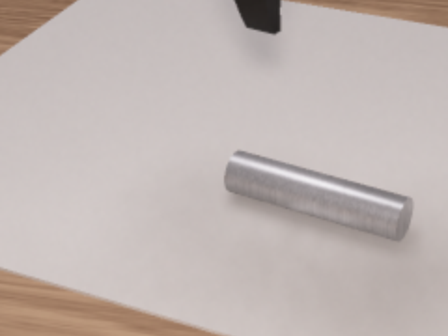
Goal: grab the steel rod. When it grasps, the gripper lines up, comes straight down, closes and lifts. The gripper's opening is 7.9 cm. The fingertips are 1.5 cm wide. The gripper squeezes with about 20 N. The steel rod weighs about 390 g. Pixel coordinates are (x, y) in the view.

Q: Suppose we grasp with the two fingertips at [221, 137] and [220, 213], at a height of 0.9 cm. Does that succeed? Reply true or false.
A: false
